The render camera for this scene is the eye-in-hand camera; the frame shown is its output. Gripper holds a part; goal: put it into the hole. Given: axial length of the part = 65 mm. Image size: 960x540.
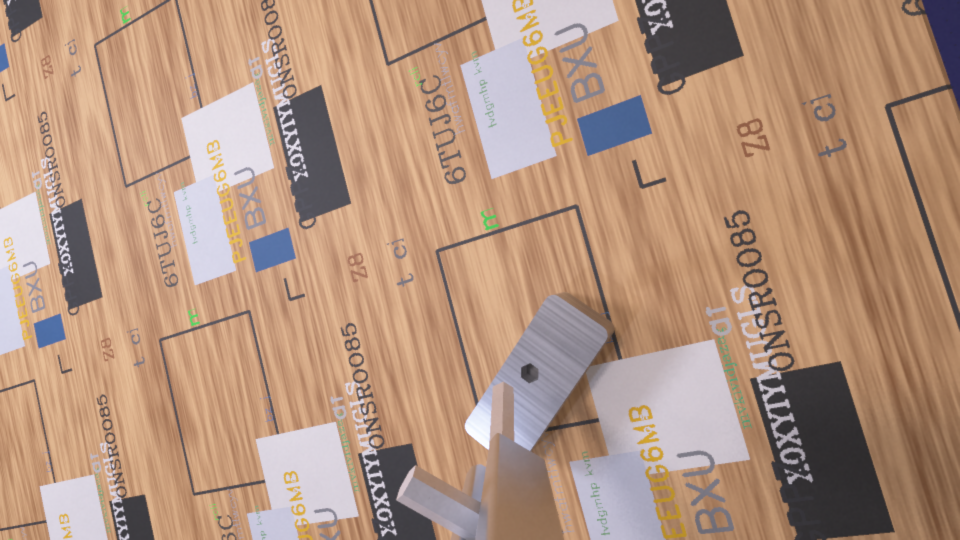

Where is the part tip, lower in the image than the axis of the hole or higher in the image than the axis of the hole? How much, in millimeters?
higher, 2.9 mm

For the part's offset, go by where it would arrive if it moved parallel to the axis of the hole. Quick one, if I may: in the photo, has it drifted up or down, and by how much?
Up, 2.9 mm

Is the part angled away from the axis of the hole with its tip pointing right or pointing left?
left

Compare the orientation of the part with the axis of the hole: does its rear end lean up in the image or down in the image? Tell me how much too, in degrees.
down, 14°

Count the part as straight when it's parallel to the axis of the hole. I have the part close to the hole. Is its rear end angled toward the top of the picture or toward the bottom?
Bottom
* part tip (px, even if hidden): (502, 391)
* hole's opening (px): (529, 373)
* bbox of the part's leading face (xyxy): [493, 383, 512, 400]
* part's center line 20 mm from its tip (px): (502, 426)
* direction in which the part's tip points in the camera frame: [0.05, -0.25, 0.97]
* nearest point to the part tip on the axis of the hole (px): (492, 400)
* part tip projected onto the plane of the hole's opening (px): (538, 366)
